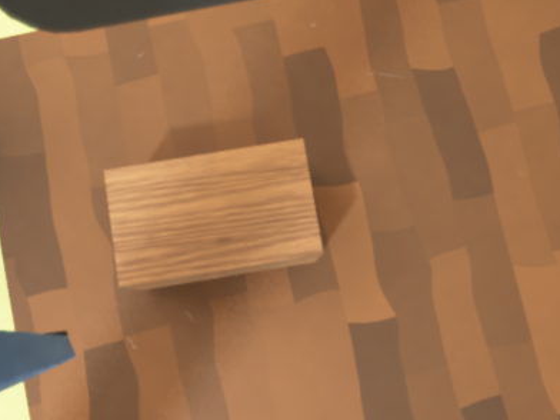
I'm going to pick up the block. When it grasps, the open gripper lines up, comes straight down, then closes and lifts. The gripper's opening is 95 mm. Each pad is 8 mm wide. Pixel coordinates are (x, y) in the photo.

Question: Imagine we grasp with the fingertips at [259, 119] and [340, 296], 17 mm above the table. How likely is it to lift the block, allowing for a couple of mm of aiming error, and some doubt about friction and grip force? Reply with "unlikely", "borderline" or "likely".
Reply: likely
